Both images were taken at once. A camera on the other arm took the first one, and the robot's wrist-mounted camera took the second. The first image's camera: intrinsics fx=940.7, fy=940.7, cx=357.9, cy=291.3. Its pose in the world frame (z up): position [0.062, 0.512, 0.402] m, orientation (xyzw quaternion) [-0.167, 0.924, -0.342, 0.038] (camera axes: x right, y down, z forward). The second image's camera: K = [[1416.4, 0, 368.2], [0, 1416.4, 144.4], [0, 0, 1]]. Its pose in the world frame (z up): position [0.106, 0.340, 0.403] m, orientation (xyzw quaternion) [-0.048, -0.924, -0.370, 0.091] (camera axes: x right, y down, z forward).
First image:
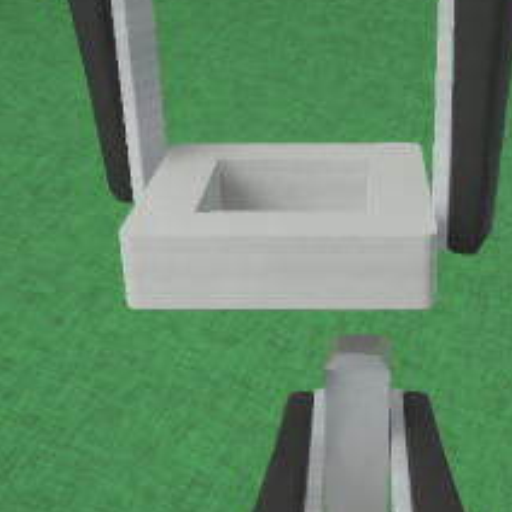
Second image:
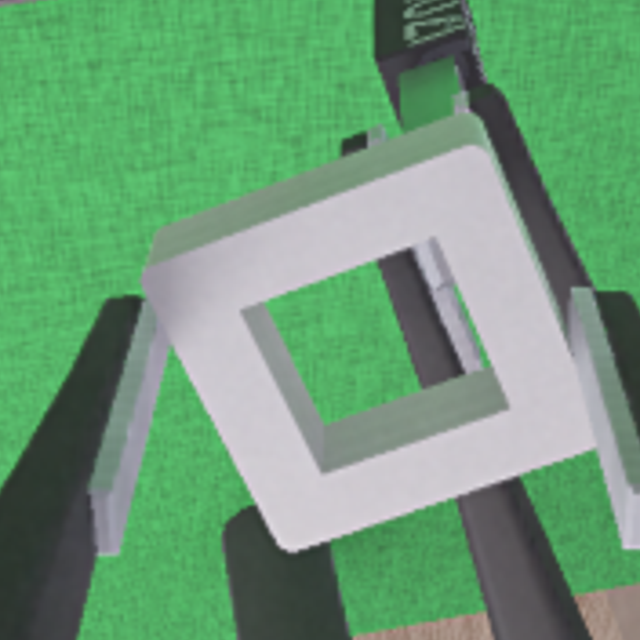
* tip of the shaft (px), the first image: (358, 344)
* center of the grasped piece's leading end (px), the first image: (290, 251)
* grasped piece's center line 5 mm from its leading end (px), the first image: (289, 211)
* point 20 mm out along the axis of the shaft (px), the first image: (357, 186)
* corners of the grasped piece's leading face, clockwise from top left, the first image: (178, 204), (418, 204), (435, 311), (124, 311)
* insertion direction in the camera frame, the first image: [0.00, 0.90, 0.43]
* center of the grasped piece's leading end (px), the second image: (376, 314)
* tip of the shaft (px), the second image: (457, 254)
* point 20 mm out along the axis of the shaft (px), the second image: (471, 354)
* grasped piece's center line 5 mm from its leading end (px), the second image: (376, 341)
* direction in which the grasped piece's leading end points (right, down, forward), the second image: [0.00, -0.37, 0.93]
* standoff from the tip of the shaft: 11.2 mm
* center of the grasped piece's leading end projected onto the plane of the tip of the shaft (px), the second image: (375, 261)
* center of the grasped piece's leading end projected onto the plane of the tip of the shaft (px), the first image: (293, 335)
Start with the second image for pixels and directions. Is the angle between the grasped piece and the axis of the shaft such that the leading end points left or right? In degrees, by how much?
0 degrees
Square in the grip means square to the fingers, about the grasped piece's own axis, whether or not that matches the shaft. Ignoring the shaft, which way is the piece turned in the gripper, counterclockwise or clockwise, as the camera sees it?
It's turned counterclockwise in the gripper.
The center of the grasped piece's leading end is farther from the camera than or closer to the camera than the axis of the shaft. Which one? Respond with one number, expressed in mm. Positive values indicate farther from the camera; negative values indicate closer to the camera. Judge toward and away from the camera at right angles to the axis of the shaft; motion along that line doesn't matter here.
0.1
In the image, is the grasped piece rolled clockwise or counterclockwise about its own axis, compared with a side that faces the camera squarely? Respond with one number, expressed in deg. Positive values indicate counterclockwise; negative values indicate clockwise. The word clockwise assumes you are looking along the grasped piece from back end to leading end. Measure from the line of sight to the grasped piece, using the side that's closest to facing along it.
22
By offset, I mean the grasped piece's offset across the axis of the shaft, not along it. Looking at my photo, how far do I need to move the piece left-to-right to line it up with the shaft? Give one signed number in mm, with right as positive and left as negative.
+8.3 mm
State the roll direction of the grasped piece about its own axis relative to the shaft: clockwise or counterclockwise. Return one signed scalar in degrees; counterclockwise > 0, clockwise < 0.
2
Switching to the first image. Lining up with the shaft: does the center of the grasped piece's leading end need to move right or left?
right
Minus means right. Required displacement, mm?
-7.8 mm
